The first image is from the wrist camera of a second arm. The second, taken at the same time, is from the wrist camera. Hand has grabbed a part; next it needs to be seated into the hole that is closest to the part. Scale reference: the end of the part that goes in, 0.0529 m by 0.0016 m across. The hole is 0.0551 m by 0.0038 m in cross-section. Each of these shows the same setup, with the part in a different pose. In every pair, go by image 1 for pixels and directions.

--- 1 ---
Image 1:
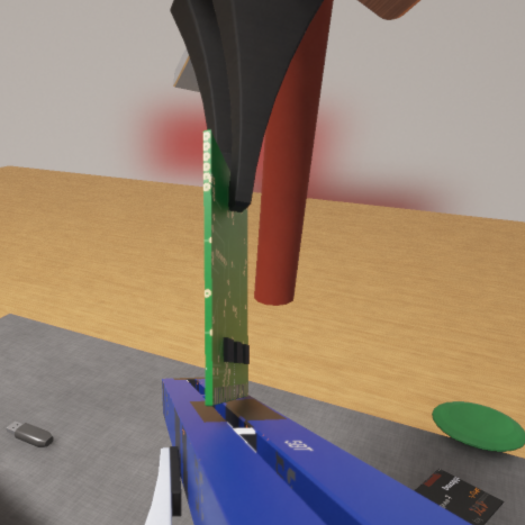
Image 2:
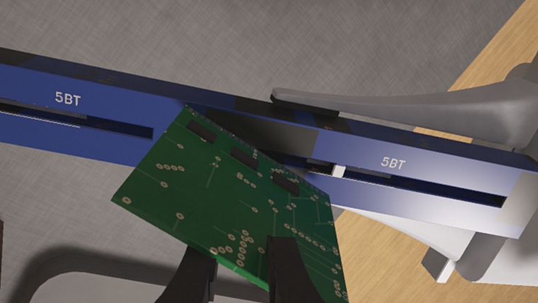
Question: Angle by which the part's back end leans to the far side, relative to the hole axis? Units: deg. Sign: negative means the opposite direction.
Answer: +5

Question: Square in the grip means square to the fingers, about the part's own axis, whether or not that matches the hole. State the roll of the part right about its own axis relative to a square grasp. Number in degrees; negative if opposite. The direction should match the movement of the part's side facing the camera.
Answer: -31

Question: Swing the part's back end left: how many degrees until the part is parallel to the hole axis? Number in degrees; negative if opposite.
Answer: 0

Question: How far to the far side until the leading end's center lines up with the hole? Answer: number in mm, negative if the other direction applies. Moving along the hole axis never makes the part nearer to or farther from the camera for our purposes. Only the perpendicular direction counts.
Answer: +2.0

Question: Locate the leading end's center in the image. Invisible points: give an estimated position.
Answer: [230, 400]

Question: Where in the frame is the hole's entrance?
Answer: [223, 408]

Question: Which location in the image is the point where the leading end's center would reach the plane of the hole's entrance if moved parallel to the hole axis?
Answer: [230, 409]

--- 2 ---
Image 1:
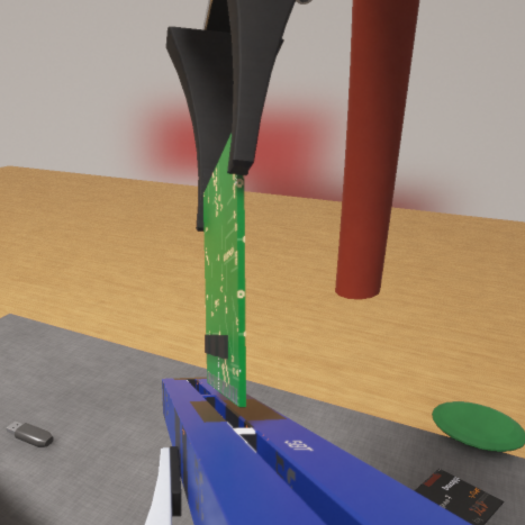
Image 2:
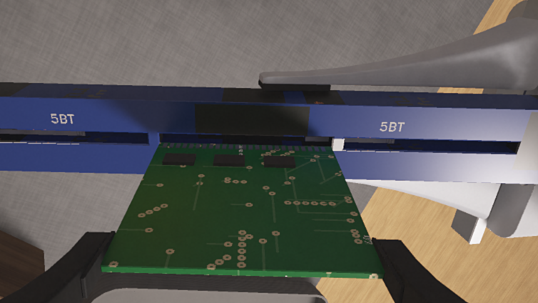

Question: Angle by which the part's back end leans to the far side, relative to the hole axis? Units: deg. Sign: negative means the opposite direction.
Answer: 0

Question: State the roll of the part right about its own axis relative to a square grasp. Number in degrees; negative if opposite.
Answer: 0

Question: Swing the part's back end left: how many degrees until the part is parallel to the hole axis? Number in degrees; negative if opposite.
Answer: 0

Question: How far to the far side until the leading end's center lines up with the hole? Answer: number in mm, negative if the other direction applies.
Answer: 0.0

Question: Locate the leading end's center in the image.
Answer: [222, 392]

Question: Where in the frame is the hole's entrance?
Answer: [223, 408]

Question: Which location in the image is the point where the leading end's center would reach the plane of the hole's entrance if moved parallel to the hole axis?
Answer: [223, 408]
